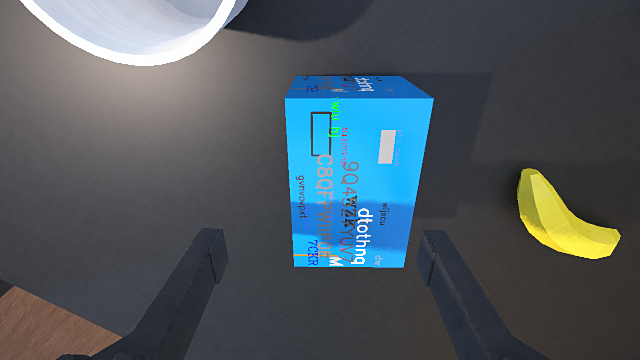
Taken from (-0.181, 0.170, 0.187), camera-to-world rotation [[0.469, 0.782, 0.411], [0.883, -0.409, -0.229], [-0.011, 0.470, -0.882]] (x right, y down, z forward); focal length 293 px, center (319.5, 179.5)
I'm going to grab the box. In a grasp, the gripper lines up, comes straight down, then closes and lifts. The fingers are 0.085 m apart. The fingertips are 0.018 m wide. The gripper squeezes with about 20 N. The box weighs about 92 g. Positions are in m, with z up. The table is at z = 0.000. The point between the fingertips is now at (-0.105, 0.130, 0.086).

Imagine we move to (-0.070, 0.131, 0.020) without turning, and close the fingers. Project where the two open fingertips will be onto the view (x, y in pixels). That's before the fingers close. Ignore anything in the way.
(286, 215) and (410, 216)

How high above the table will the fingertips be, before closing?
0.020 m

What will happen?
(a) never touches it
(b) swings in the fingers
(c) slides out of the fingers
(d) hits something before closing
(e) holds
e
